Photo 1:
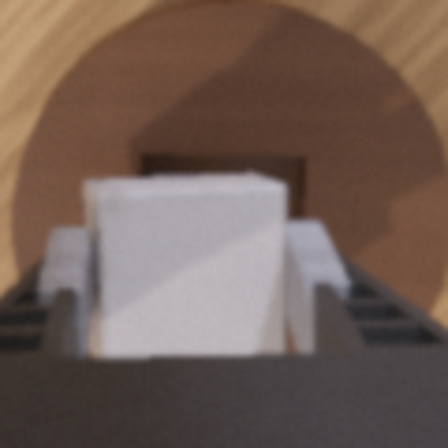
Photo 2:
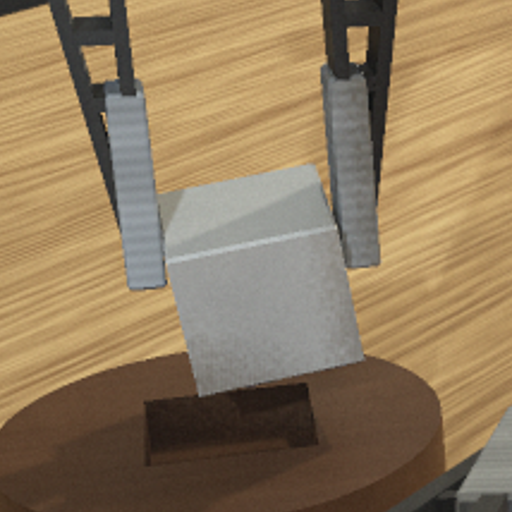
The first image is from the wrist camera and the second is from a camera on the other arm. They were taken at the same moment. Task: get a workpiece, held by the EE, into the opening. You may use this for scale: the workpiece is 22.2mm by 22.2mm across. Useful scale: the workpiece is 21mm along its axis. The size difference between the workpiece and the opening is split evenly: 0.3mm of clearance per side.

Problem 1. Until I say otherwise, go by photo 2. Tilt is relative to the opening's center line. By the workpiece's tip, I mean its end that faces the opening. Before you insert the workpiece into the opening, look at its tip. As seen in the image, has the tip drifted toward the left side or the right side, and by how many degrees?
The right side, 5 degrees

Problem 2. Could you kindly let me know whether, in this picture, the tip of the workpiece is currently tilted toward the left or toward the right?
The tip is tilted toward the right.

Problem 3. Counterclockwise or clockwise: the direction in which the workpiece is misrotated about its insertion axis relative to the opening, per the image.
counterclockwise

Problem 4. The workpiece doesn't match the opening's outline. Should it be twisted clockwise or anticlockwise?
clockwise

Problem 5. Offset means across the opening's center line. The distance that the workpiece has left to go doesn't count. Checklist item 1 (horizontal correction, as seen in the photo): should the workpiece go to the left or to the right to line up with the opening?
Left

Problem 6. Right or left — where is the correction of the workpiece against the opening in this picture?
Left

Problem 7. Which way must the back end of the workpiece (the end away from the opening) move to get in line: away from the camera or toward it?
Away from the camera

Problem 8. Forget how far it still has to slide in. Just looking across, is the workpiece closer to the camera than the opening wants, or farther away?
farther away
